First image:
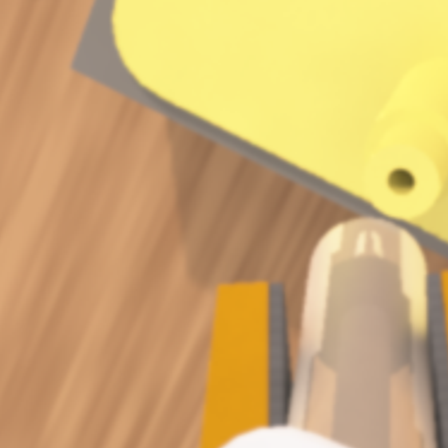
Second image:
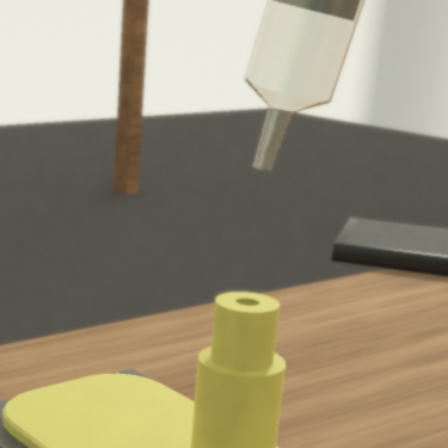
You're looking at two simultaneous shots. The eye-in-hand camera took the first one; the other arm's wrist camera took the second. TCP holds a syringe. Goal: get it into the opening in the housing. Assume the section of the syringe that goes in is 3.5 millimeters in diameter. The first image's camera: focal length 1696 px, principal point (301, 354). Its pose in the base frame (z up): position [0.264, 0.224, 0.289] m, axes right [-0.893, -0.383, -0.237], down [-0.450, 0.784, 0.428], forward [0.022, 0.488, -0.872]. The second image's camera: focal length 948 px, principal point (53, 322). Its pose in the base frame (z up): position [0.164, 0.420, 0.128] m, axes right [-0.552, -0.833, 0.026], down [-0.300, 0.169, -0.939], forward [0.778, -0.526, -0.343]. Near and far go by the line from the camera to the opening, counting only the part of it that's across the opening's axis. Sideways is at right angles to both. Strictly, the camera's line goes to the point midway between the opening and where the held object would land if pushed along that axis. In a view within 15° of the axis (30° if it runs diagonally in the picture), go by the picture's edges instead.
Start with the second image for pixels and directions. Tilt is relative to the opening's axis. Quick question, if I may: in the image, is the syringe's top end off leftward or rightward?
It is off 12° rightward.
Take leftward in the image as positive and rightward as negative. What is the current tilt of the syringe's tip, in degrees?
12°
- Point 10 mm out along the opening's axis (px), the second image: (253, 242)
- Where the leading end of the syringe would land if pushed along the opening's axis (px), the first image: (402, 181)
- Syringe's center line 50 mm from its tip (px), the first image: (362, 402)
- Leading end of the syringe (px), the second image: (262, 168)
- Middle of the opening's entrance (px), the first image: (401, 181)
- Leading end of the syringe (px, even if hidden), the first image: (369, 241)
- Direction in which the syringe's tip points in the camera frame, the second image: [-0.23, 0.90, 0.37]
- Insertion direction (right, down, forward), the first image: [0.24, -0.43, 0.87]
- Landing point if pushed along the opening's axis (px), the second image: (248, 301)
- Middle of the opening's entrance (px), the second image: (247, 301)
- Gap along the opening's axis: 21.8 mm
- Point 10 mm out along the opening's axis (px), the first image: (386, 208)
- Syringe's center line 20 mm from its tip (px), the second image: (303, 37)
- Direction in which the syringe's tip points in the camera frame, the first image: [0.05, -0.37, 0.93]
